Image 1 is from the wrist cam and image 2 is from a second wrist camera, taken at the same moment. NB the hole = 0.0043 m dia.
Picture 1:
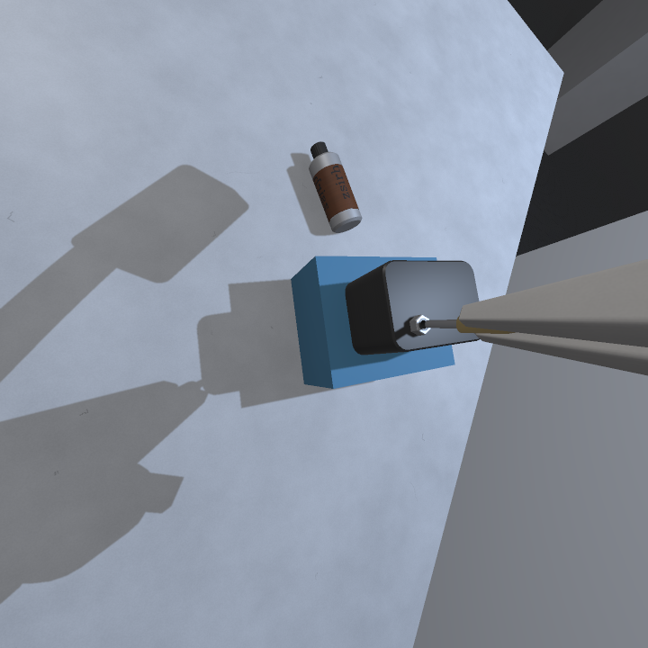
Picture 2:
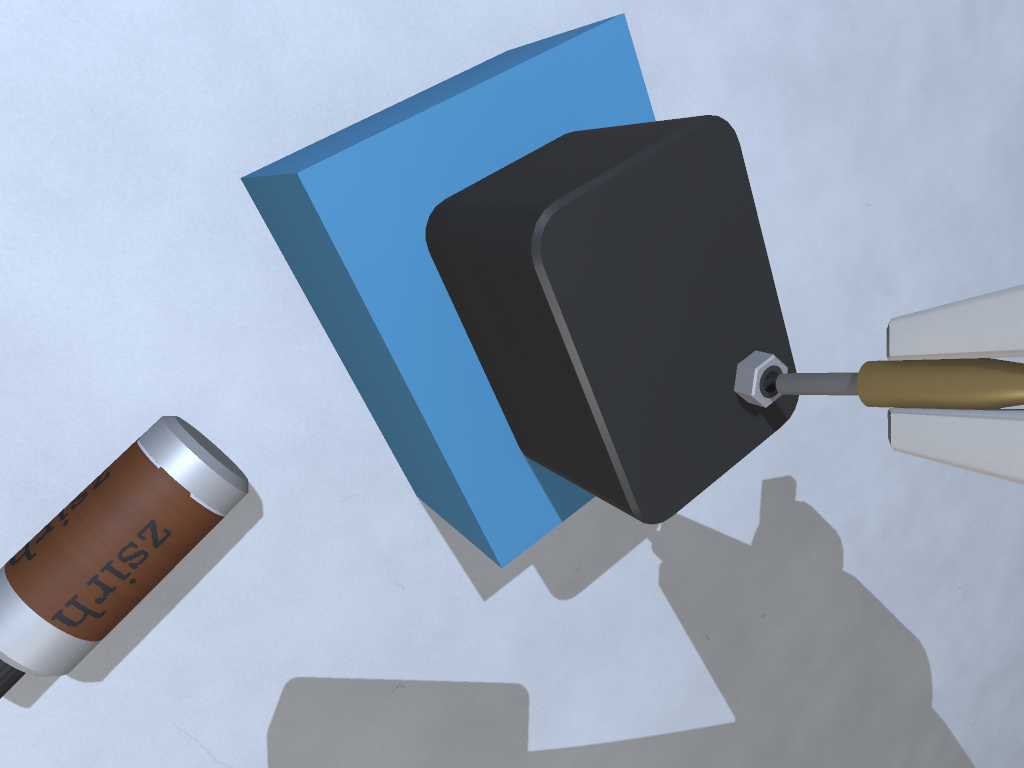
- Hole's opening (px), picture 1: (423, 324)
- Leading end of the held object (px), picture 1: (426, 324)
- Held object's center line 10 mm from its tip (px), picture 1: (444, 324)
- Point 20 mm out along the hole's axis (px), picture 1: (456, 318)
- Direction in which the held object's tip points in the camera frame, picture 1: [-0.55, 0.00, 0.83]
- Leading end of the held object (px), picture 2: (779, 384)
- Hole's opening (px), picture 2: (771, 381)
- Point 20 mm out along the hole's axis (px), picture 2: (865, 406)
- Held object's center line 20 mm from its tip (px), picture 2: (881, 384)
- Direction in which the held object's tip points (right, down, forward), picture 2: [-0.55, 0.00, 0.83]
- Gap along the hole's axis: 2 mm
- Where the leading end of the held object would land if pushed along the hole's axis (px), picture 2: (771, 381)
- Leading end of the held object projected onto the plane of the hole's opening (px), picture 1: (423, 324)
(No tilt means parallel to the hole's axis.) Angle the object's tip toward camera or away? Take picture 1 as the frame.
away
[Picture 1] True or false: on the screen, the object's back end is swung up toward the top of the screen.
False
